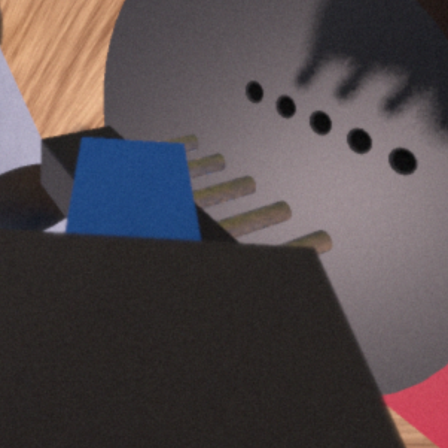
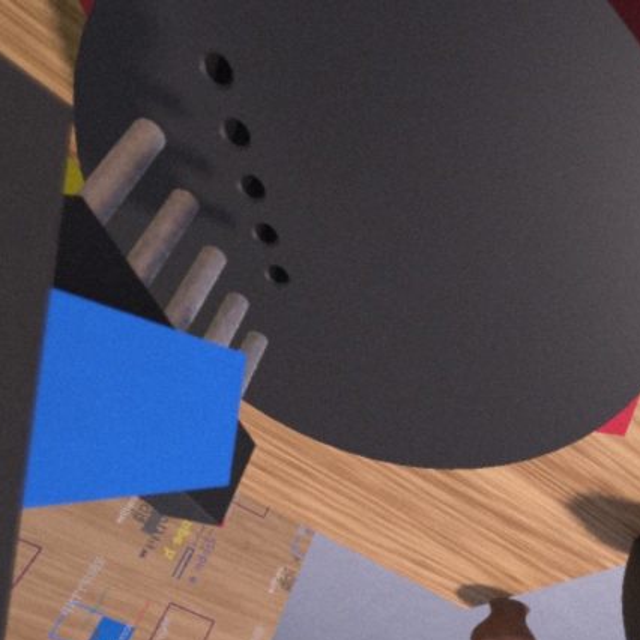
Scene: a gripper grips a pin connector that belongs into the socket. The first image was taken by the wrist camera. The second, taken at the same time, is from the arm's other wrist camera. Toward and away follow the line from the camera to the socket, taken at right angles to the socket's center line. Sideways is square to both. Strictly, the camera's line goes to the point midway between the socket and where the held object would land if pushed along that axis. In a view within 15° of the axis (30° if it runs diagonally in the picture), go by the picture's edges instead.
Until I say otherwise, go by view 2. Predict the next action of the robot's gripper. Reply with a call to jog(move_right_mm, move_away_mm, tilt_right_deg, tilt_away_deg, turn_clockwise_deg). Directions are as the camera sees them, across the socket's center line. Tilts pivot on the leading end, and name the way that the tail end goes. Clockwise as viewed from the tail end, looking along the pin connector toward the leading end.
jog(-1.8, 5.3, -6, -6, 1)

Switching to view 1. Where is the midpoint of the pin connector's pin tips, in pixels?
(249, 184)

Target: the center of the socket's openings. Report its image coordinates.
(320, 122)

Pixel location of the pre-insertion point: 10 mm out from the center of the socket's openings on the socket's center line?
(286, 136)

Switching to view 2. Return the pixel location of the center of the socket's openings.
(251, 188)

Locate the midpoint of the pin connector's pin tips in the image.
(214, 255)

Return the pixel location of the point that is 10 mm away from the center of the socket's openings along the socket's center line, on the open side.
(222, 222)

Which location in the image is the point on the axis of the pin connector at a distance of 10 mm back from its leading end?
(180, 312)

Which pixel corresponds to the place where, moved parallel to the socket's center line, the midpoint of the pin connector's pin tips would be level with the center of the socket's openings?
(277, 176)

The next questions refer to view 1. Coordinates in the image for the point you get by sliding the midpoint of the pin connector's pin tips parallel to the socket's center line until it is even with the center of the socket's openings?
(324, 151)

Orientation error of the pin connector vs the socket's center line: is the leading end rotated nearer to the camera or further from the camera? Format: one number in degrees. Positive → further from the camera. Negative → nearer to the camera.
-5.8

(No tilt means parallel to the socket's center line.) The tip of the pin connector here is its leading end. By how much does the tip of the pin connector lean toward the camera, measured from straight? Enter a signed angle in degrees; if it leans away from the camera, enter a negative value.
5.8°
